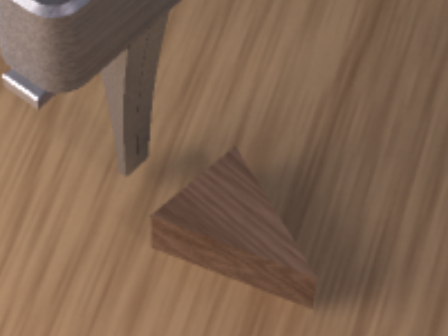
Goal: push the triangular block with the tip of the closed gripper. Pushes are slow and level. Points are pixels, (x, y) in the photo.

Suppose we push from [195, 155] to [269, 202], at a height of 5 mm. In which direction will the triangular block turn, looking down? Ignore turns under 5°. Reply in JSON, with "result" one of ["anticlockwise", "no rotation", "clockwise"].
{"result": "clockwise"}
